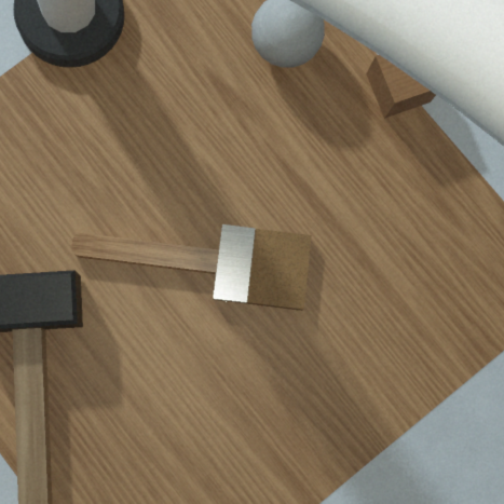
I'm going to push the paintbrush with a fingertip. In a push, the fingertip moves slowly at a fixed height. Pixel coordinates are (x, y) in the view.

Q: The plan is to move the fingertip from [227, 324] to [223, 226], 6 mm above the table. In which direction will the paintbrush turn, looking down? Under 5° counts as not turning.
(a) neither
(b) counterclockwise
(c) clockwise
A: b
